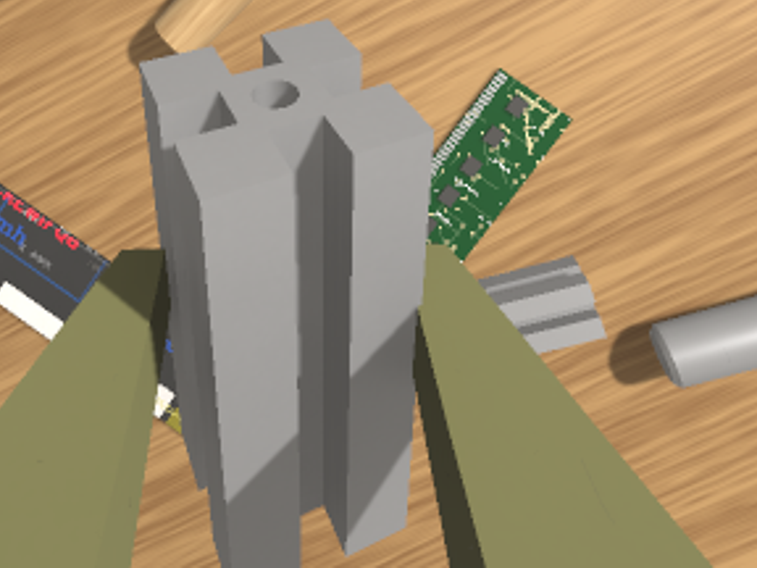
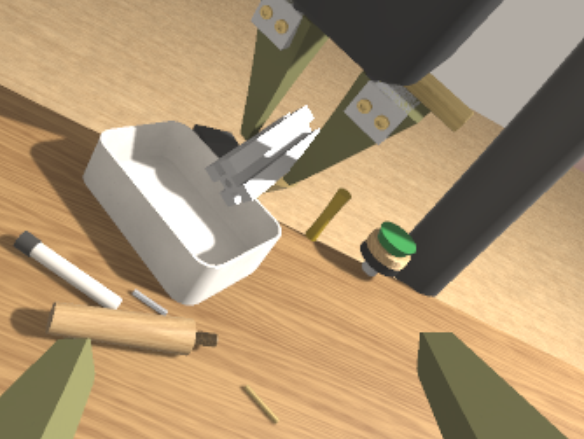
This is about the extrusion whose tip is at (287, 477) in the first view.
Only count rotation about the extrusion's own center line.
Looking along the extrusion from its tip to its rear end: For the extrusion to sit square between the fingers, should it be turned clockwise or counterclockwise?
Counterclockwise
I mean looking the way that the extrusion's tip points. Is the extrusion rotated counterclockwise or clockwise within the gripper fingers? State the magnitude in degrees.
22° counterclockwise
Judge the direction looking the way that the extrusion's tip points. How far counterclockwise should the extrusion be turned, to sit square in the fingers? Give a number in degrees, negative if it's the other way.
-22
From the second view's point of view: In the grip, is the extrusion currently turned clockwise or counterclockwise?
Clockwise
